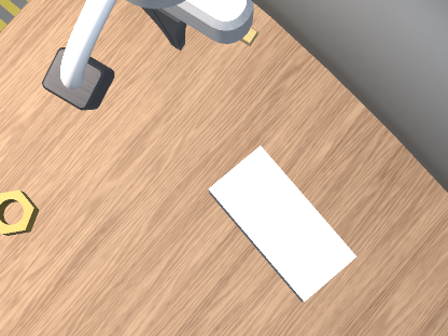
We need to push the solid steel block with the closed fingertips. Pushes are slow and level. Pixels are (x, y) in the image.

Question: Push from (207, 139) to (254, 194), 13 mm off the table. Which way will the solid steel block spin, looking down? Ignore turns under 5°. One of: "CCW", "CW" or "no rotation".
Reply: no rotation
